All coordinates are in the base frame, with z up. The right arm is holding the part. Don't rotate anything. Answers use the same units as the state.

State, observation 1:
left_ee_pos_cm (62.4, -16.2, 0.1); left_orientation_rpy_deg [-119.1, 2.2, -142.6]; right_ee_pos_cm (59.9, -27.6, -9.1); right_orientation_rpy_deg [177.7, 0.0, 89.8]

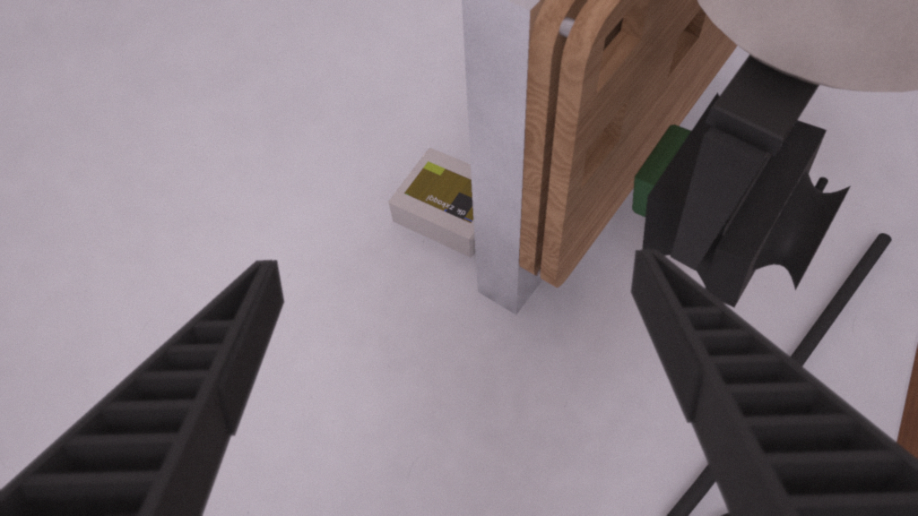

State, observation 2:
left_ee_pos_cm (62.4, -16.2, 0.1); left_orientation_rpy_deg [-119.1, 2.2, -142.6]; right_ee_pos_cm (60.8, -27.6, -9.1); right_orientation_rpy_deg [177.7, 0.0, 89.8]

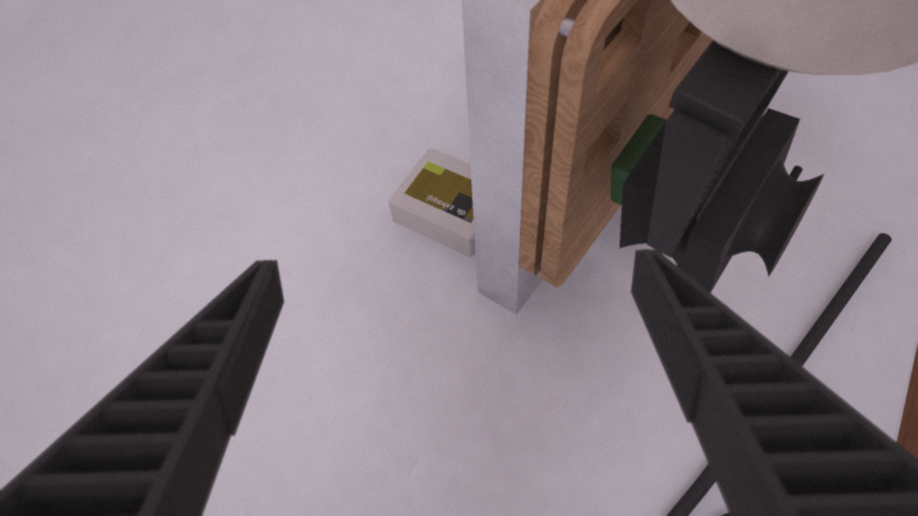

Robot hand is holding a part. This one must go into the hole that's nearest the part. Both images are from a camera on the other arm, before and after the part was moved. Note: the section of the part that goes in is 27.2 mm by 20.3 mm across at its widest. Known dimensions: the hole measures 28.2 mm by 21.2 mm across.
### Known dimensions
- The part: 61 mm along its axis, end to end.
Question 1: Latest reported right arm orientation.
[177.7, 0.0, 89.8]
